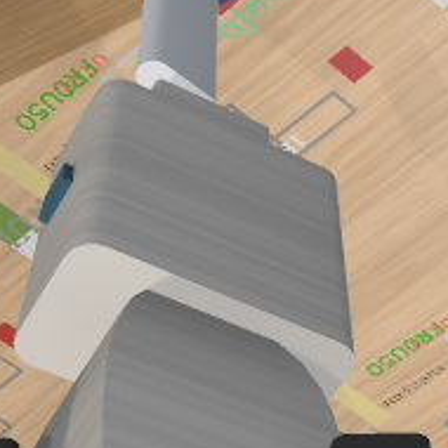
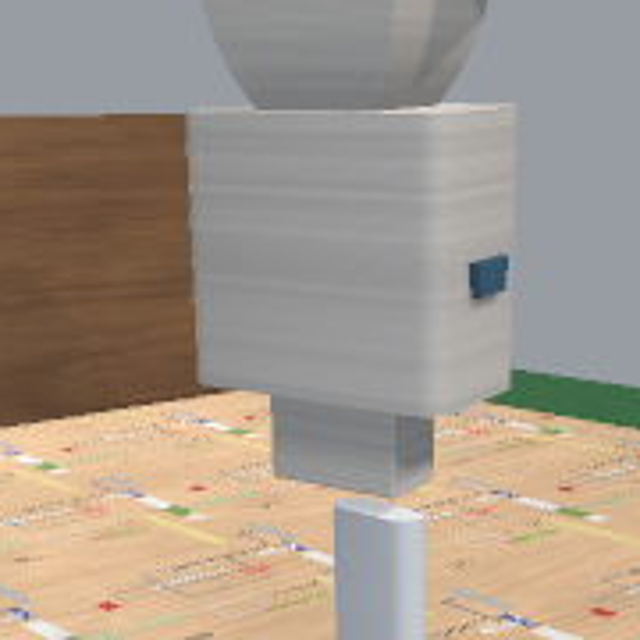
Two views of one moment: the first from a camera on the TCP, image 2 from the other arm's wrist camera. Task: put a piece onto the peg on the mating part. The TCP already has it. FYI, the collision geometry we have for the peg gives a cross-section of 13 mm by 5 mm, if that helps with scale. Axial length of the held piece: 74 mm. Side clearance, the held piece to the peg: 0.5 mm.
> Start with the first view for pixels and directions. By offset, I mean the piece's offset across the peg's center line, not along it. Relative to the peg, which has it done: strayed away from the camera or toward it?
away
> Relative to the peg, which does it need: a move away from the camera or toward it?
toward
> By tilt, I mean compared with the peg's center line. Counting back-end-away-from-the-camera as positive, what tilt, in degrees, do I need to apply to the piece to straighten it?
4 degrees
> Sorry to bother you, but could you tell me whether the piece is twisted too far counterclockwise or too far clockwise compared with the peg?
Counterclockwise
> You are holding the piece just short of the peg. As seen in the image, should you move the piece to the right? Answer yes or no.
No
